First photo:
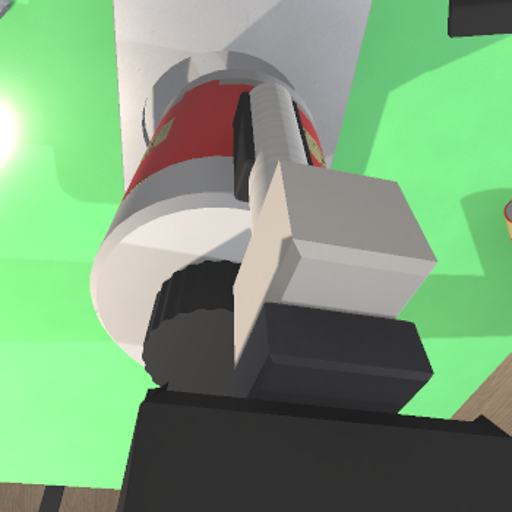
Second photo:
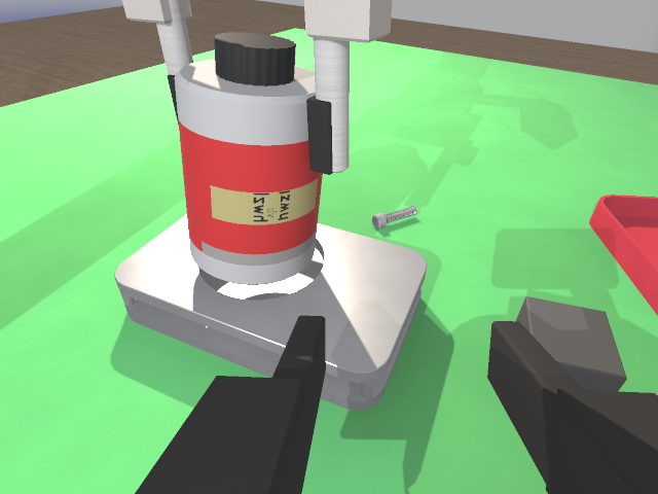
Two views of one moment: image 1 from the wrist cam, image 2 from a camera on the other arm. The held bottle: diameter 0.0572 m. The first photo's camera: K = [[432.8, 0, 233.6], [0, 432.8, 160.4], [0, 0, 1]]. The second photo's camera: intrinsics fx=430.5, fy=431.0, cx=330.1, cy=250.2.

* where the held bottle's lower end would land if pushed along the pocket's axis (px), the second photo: (255, 262)
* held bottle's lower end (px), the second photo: (253, 249)

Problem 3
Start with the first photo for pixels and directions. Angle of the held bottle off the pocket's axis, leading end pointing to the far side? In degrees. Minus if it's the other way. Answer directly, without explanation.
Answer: 4
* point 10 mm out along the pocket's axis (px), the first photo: (223, 142)
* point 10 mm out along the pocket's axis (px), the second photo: (261, 240)
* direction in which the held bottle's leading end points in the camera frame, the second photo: [-0.11, 0.82, 0.57]

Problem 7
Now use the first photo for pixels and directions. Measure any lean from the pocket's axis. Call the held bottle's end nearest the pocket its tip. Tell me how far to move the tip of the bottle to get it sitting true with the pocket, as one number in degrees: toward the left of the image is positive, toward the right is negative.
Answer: 4°

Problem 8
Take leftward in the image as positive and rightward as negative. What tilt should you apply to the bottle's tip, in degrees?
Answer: 4°
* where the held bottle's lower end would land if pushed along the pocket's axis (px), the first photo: (236, 132)
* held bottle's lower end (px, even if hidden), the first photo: (237, 142)
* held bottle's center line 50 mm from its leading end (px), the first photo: (230, 227)
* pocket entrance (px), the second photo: (262, 256)
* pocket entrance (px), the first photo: (223, 129)
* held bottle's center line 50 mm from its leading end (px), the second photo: (254, 148)

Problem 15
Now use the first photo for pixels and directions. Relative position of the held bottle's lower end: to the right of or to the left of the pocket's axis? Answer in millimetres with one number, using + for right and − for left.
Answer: 5.1

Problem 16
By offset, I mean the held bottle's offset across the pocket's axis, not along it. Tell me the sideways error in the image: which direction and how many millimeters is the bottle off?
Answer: Right, 5.1 mm

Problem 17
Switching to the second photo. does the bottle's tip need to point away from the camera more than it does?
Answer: yes

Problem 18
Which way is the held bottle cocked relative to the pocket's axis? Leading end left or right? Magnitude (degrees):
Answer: left, 5°
